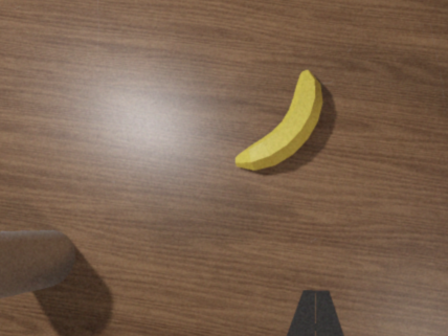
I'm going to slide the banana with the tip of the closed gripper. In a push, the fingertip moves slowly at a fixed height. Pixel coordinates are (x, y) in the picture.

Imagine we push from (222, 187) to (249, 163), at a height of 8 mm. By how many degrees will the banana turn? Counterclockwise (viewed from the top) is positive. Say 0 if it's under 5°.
0
